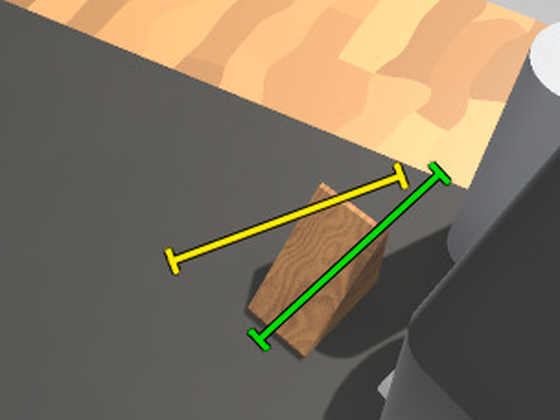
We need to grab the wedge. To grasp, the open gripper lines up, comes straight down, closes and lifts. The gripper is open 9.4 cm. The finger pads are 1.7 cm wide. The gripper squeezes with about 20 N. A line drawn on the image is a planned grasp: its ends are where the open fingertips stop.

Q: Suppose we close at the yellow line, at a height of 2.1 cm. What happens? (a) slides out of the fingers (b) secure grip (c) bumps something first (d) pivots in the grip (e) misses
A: a
